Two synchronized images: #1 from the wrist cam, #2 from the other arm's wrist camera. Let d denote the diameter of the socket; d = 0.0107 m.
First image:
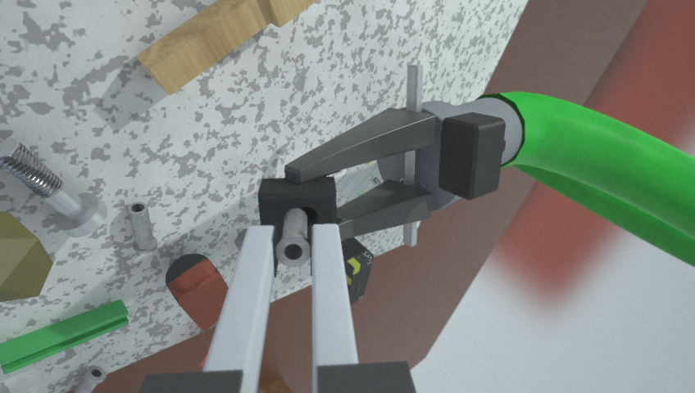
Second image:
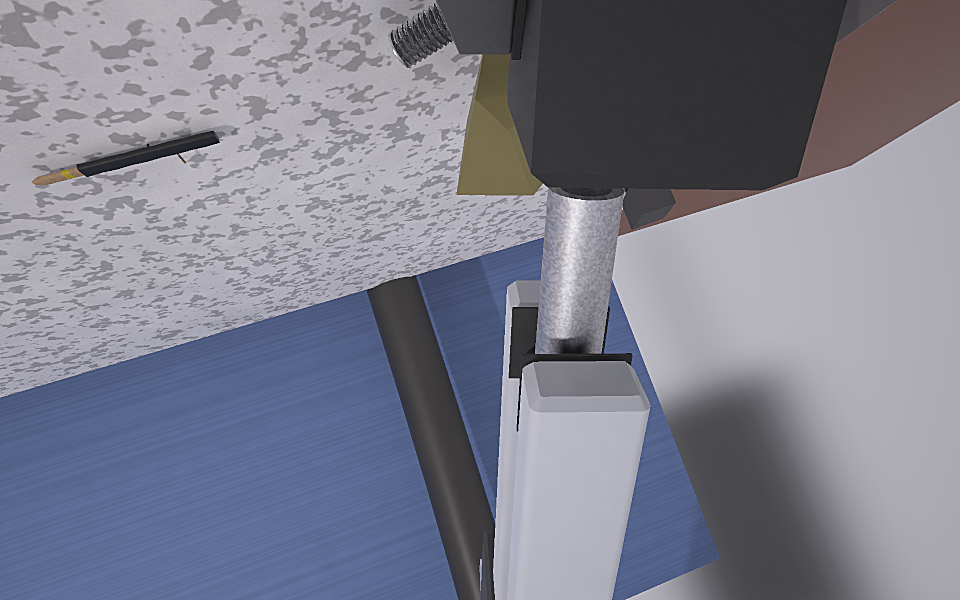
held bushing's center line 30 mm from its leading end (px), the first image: [293, 250]
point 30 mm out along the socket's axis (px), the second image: [590, 353]
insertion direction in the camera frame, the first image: [-0.08, -0.37, 0.92]
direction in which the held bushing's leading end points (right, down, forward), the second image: [0.02, -0.87, -0.48]

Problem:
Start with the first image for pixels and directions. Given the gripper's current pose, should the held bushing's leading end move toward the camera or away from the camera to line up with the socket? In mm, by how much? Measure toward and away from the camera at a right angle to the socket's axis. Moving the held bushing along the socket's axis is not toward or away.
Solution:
away, 2.0 mm

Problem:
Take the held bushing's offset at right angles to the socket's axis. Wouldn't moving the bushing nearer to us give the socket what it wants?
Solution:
No

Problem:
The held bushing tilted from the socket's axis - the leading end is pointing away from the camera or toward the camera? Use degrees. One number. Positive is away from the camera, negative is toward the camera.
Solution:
0

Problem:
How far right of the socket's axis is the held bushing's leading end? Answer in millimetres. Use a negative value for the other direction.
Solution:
-4.9
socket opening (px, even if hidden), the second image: [616, 157]
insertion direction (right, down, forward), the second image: [0.02, -0.87, -0.48]
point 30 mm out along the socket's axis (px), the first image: [305, 248]
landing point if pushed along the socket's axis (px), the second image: [590, 147]
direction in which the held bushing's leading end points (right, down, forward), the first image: [-0.08, -0.37, 0.92]
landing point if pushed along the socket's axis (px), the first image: [296, 213]
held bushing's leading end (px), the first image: [295, 218]
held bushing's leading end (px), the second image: [586, 187]
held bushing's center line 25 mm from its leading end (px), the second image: [569, 340]
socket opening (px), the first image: [306, 217]

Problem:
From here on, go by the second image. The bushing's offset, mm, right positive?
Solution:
-3.5 mm

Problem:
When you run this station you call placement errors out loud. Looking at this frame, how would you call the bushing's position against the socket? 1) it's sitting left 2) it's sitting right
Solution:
1
